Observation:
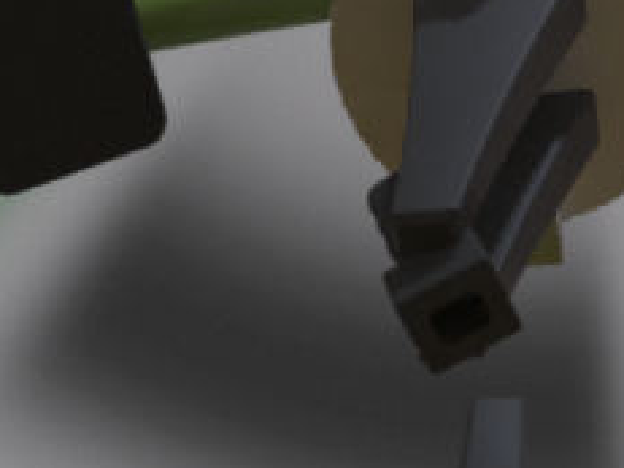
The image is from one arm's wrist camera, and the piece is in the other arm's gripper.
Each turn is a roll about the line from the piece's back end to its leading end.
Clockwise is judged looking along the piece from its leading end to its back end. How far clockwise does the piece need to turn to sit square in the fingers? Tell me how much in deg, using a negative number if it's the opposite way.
+16
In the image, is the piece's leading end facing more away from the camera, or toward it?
Toward
